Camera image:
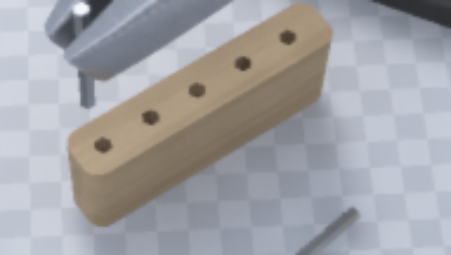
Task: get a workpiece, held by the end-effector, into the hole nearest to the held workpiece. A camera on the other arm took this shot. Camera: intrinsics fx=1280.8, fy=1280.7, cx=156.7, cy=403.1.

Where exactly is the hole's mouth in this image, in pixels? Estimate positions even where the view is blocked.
[103, 145]
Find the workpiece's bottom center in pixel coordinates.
[88, 103]
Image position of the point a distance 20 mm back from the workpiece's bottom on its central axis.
[83, 44]
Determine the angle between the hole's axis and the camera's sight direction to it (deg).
33.7
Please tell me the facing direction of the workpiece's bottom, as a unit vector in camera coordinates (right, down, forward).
[0.00, 0.47, 0.88]
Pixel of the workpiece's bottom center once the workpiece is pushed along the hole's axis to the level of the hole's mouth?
[91, 144]
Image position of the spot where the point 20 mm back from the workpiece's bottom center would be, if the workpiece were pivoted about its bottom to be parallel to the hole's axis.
[83, 51]
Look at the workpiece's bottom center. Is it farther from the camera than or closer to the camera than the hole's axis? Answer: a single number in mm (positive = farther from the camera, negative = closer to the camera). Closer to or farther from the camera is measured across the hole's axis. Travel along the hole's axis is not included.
0
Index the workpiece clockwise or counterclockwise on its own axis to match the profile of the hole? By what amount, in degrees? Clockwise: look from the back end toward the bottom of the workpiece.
Can't tell exactly from this view: probably between 26.0 degrees clockwise and 15.0 degrees counterclockwise. I'd look again from closer, or from another side.
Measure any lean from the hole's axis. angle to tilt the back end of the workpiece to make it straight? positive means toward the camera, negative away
+5.7°
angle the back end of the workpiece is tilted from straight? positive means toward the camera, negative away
-5.7°
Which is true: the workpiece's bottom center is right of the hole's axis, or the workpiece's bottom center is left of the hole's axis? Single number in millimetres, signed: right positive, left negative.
-3
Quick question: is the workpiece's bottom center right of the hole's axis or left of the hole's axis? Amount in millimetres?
3 mm left
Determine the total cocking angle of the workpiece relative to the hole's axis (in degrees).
5.7
